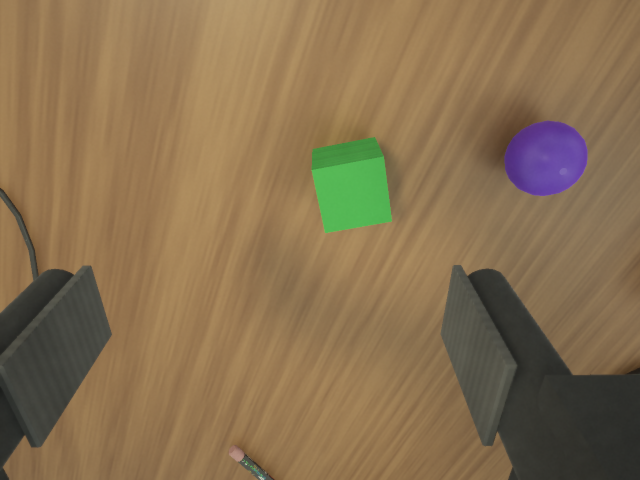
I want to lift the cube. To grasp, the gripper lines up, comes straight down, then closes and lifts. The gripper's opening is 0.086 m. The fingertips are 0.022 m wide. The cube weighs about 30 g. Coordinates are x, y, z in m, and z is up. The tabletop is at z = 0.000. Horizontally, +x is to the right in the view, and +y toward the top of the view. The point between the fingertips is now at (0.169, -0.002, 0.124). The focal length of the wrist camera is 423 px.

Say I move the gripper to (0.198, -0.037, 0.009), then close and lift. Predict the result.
A finger catches its edge, and pushes it aside.

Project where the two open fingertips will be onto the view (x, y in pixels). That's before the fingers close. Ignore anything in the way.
(270, 223) and (432, 223)

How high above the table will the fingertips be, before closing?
0.009 m

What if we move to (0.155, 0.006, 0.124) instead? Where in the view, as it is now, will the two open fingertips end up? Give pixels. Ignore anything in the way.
(37, 274) and (393, 274)

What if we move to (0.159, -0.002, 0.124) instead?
(63, 301) and (407, 300)

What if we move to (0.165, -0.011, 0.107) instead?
(121, 289) and (411, 289)
